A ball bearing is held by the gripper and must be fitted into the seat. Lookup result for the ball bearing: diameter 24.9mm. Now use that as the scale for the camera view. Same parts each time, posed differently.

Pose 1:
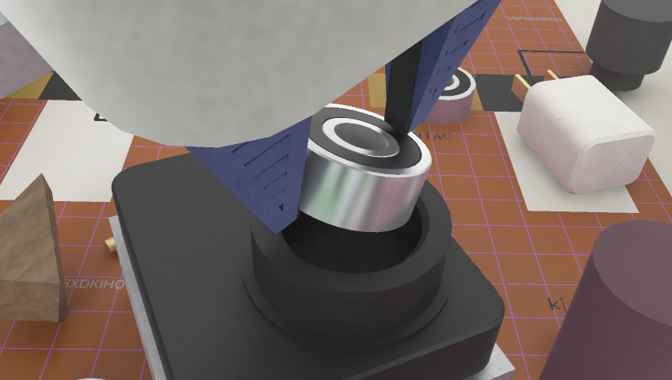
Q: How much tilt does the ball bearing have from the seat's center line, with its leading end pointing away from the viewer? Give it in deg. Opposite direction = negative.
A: -13

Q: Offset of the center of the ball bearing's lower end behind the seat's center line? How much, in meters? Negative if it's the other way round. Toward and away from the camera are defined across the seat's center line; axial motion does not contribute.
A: 0.0014

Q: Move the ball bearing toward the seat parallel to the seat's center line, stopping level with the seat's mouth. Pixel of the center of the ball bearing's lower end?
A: (342, 208)

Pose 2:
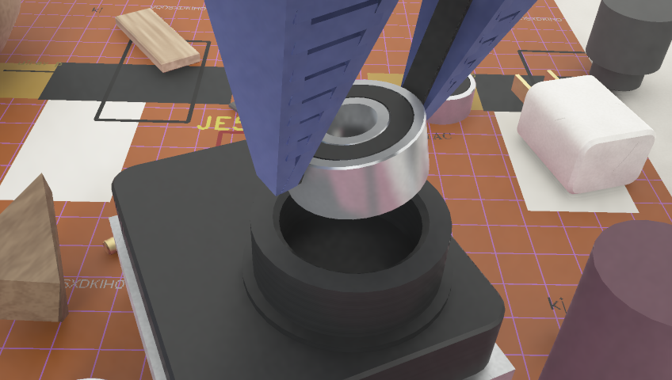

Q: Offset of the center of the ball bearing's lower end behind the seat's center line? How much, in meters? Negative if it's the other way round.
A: 0.0040

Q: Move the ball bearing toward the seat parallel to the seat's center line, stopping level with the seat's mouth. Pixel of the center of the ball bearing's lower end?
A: (354, 200)

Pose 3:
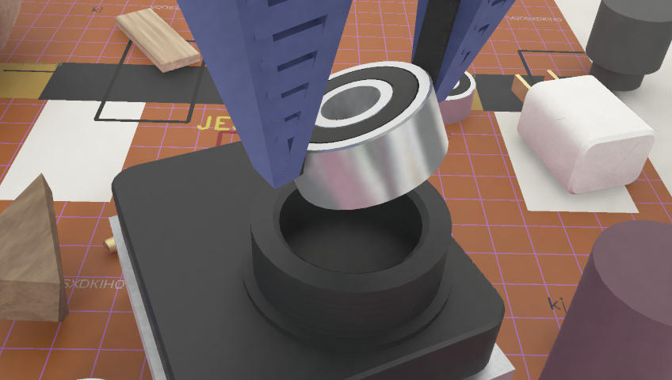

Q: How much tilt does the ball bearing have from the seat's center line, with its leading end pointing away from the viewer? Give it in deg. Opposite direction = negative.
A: -4

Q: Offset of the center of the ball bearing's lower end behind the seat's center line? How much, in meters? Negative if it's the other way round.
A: -0.0023

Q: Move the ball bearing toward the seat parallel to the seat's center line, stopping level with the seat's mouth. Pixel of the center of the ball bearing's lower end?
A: (364, 225)

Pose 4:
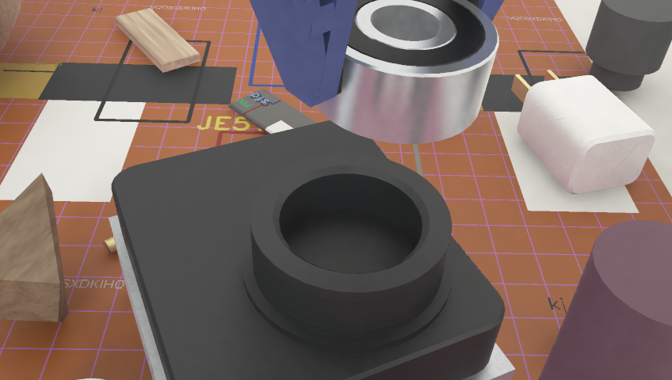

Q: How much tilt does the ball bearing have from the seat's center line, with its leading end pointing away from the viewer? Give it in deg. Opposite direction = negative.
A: 2

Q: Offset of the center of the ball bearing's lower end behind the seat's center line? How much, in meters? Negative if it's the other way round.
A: -0.0034

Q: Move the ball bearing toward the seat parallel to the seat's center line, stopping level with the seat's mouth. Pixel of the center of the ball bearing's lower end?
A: (377, 231)
